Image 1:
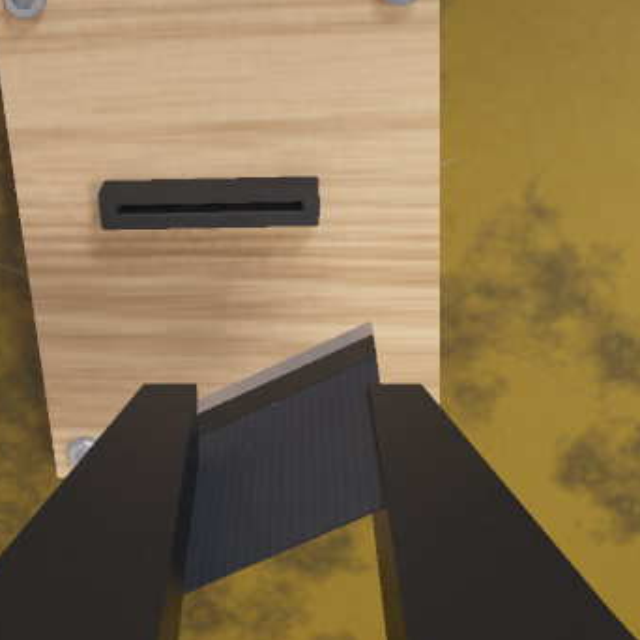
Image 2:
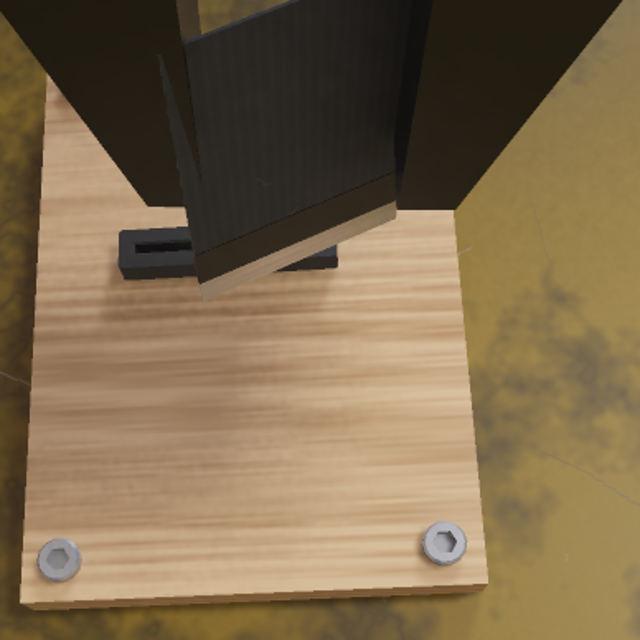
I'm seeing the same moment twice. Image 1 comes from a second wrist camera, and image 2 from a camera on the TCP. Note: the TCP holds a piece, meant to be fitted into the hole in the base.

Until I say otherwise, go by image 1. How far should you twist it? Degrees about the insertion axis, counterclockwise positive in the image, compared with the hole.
-25
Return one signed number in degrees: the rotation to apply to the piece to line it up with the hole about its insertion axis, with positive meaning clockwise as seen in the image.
25
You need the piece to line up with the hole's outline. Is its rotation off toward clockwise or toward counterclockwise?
It's off toward counterclockwise.
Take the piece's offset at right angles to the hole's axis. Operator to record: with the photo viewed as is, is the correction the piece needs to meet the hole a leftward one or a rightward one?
Leftward
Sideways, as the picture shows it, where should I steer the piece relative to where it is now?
Further left
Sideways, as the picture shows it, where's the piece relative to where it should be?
Too far right
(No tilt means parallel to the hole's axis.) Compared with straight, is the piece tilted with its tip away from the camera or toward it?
It's tilted with its tip away from the camera.
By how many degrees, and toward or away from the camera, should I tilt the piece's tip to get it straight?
6 degrees, toward the camera.
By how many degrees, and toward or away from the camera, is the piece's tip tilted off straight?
6 degrees, away from the camera.
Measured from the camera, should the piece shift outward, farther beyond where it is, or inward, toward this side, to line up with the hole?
Inward
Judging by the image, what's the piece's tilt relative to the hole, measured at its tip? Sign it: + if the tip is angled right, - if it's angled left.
-2°
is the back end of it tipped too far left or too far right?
right
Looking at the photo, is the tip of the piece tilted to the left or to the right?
To the left.
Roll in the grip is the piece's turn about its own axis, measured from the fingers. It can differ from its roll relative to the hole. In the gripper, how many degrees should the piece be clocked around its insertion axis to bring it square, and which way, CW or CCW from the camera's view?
27° CW
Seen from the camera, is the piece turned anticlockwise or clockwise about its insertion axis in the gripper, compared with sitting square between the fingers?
Anticlockwise
